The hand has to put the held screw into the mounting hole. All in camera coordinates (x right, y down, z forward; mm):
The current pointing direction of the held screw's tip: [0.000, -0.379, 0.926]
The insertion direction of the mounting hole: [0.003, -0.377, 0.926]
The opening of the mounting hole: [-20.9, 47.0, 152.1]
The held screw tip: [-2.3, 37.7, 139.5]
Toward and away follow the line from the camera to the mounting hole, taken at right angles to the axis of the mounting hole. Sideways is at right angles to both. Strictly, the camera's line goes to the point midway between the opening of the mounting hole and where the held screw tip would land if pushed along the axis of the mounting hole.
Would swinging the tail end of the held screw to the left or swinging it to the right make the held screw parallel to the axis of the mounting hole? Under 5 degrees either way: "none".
none
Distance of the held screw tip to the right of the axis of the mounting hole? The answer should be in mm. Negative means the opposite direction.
16.8
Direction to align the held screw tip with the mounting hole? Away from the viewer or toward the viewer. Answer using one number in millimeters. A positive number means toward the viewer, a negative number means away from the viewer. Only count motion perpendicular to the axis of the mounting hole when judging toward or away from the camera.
-15.6
